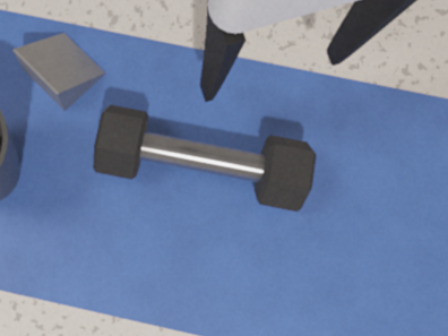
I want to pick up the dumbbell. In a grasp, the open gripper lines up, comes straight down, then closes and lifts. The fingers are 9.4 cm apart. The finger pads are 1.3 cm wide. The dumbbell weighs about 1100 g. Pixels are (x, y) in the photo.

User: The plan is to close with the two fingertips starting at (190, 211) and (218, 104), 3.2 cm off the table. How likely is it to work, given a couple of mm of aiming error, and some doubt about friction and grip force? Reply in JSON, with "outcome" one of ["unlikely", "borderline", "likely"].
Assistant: {"outcome": "borderline"}
